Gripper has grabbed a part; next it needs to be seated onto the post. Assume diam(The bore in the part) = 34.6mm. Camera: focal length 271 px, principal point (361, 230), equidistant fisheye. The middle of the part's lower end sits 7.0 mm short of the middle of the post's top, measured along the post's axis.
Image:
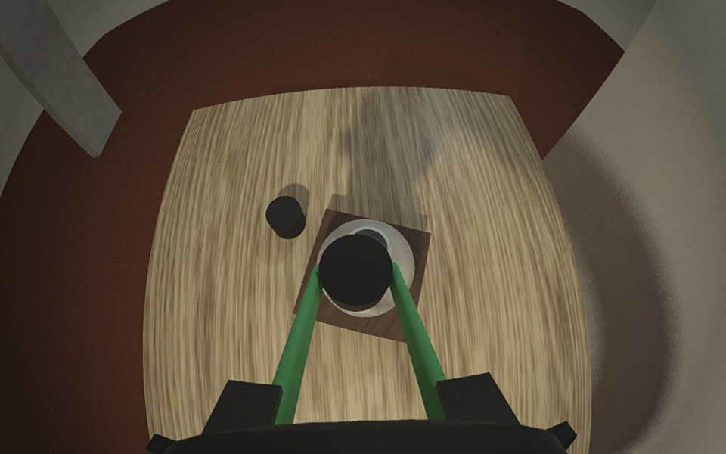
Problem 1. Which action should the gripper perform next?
Move the part 0.74 cm to the right and 2.38 cm toward the top of the picture. Then slide it straight on.
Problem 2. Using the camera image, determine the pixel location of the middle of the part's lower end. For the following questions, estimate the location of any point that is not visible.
(356, 280)
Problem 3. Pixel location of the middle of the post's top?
(367, 248)
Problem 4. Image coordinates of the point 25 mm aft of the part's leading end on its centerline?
(355, 270)
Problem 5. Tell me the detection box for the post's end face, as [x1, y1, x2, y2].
[343, 226, 391, 271]
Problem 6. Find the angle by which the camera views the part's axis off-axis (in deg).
12.7°
